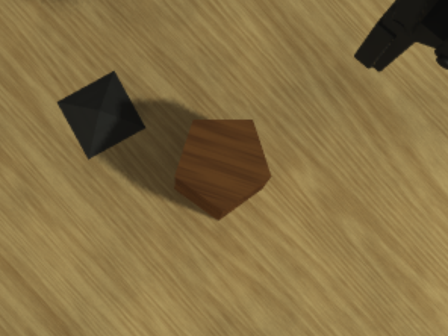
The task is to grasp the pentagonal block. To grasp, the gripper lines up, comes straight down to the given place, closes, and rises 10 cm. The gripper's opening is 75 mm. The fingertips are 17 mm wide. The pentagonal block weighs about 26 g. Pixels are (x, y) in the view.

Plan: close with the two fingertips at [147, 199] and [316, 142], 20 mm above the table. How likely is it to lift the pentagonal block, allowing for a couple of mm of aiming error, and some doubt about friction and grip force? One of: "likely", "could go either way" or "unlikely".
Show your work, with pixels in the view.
Way in: clear.
The fingers overlap it by 24 mm from their tips.
Width at the pads: 36 mm
Once gripped, the pads press on it head-on.
Weight: about 26 g
Center of mass: [220, 168], 3 mm horizontally from the middle of where it's gripped
The pads can hold that.
Answer: likely
